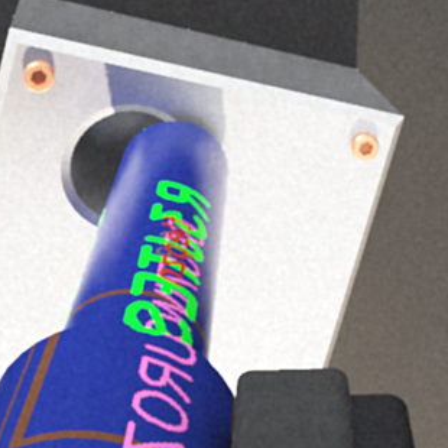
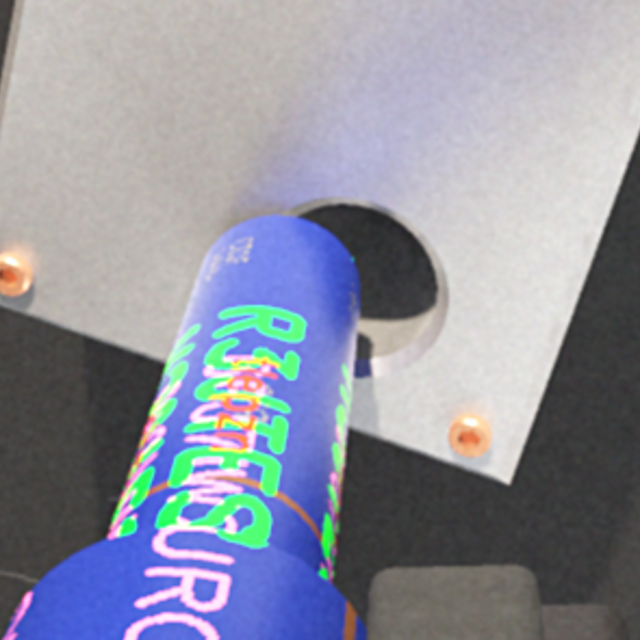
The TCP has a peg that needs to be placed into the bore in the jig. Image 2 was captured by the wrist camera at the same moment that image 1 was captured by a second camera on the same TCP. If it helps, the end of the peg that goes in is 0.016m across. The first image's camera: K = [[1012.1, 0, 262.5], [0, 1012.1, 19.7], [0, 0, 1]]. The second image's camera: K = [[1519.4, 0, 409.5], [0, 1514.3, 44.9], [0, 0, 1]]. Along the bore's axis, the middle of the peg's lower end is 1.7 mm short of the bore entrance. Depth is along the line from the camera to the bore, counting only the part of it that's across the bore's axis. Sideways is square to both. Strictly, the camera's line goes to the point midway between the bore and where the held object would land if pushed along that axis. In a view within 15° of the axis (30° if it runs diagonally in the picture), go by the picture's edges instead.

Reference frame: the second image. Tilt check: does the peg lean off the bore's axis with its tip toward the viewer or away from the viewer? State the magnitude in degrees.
8° away
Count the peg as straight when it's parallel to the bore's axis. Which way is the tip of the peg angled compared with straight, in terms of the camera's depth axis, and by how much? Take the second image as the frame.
Away from the camera, 8°
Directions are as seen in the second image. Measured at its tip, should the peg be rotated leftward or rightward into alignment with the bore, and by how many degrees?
Rightward, 8°
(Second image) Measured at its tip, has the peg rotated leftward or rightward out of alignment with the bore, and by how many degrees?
Leftward, 8°
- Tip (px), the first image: (175, 171)
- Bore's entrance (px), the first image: (129, 170)
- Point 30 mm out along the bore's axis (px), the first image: (139, 258)
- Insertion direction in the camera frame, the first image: [-0.17, -0.21, 0.96]
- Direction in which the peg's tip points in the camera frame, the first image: [0.01, -0.28, 0.96]
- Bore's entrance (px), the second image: (348, 289)
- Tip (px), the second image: (279, 290)
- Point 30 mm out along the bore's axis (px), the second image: (263, 468)
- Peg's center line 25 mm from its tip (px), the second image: (250, 420)
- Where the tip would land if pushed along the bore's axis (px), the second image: (284, 282)
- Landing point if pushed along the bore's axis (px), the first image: (174, 167)
